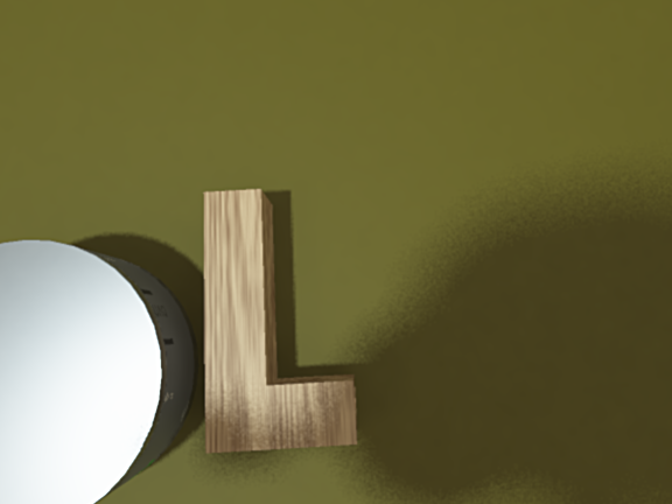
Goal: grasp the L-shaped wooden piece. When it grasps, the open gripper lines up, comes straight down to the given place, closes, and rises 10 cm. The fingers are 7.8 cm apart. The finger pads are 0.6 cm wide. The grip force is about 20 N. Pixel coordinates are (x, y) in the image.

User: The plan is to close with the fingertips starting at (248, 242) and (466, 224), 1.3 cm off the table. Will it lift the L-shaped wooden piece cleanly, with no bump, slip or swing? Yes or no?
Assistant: No
